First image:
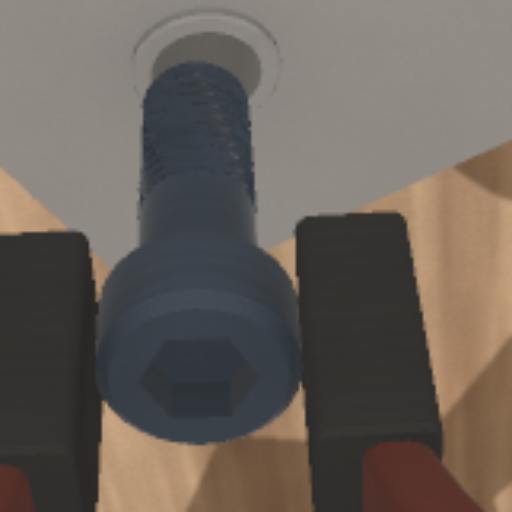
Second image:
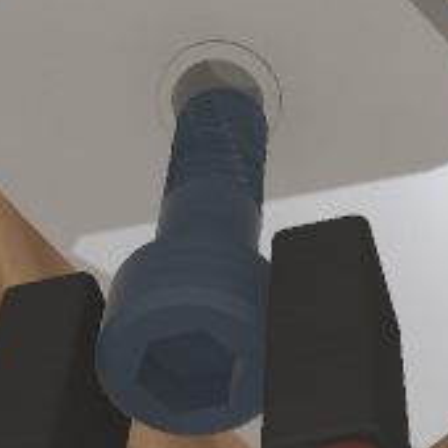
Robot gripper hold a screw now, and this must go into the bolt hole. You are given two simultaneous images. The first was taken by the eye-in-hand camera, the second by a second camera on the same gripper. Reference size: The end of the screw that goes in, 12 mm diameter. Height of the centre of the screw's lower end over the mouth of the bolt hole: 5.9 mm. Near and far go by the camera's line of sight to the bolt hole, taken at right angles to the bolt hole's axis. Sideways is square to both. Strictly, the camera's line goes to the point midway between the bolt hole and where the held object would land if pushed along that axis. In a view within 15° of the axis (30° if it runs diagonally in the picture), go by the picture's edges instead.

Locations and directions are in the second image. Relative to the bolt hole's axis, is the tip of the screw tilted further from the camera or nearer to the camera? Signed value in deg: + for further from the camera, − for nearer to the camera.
-8
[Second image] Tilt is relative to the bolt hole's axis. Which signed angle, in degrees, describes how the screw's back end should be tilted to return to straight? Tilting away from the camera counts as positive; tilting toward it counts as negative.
-8°
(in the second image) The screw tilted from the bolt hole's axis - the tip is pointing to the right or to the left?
left
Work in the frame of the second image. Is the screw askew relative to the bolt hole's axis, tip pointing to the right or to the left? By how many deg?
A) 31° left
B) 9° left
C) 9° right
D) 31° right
B
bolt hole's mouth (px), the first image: (206, 74)
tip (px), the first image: (196, 106)
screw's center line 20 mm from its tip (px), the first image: (197, 214)
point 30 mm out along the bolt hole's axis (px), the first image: (225, 279)
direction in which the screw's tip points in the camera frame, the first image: [-0.03, -0.65, 0.76]
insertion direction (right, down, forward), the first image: [-0.08, -0.79, 0.61]
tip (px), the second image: (222, 124)
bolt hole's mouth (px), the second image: (217, 103)
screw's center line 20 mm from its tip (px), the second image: (210, 217)
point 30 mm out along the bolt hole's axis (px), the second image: (172, 197)
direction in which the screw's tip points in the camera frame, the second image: [0.00, -0.40, 0.92]
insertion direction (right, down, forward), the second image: [0.09, -0.22, 0.97]
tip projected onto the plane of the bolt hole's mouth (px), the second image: (229, 108)
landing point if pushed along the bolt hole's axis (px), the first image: (193, 69)
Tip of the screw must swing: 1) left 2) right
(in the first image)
1
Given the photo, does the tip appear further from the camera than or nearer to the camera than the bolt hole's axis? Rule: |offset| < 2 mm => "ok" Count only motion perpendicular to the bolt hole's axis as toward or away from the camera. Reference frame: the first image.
ok
